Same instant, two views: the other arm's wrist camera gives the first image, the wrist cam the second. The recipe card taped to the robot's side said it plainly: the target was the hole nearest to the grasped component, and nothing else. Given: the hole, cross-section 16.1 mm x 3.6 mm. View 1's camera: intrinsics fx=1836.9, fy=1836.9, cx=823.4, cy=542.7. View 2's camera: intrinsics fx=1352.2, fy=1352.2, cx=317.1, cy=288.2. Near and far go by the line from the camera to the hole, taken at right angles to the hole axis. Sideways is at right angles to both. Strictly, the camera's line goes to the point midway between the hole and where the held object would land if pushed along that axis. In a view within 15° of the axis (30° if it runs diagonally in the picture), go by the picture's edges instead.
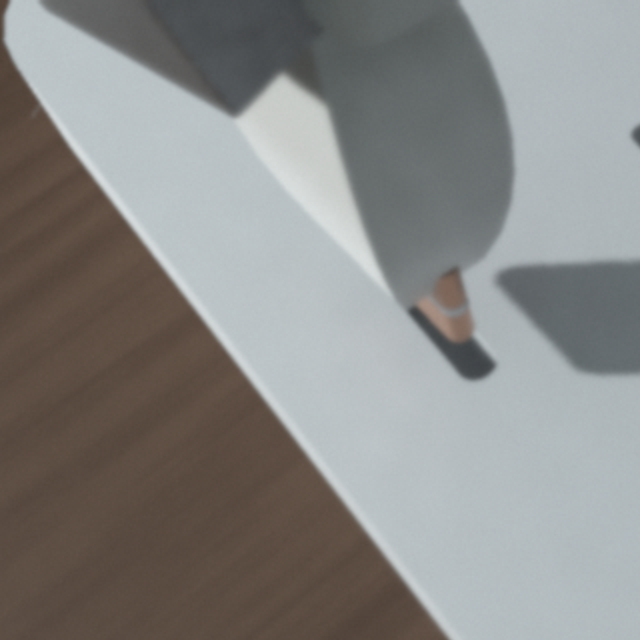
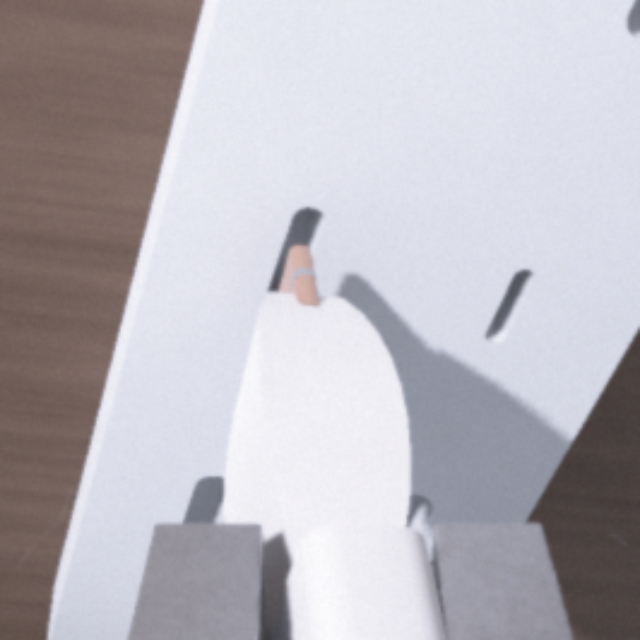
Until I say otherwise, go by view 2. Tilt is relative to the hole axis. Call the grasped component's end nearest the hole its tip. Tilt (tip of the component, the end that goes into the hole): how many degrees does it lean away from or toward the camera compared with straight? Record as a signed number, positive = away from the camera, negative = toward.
-2.6°
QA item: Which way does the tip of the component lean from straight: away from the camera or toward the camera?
The tip leans 2.6° toward the camera.
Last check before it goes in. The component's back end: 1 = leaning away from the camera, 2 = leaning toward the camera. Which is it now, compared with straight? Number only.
1
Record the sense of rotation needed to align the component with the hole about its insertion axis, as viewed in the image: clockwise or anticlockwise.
clockwise
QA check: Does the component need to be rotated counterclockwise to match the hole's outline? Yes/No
No
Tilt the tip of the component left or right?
Right
